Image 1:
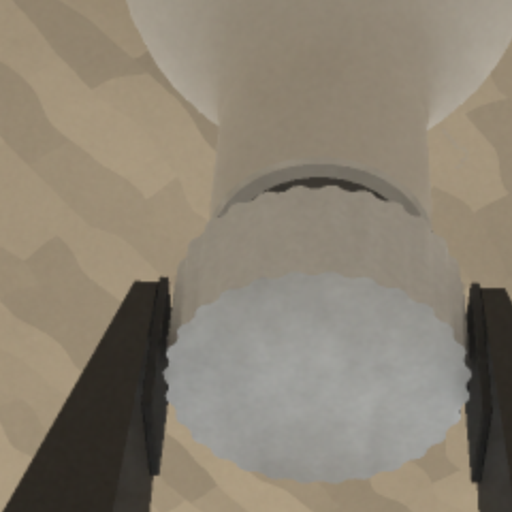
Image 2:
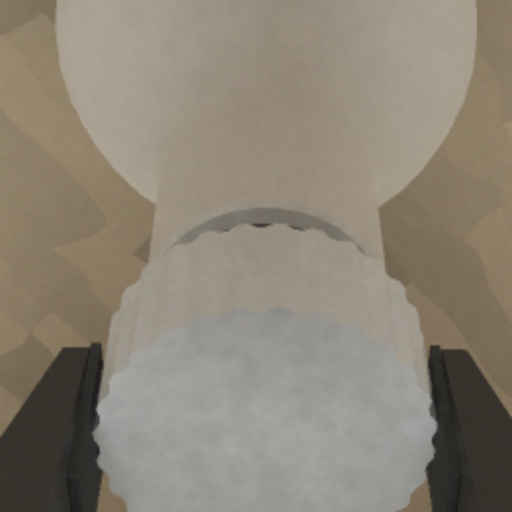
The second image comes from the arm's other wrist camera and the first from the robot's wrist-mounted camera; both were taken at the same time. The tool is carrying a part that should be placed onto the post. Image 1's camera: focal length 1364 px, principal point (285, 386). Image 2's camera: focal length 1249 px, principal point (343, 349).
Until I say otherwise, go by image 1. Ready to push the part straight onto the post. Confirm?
Yes. It's lined up and straight, so guide it straight on.
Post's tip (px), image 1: (319, 251)
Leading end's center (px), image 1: (318, 299)
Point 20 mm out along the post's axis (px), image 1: (316, 403)
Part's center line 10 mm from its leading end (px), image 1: (316, 377)
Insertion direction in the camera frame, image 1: [0.03, -0.73, 0.69]
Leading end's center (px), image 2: (266, 356)
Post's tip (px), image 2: (267, 308)
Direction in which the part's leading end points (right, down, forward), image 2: [-0.05, -0.62, 0.78]
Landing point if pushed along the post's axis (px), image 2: (267, 308)
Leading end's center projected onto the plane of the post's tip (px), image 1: (319, 251)
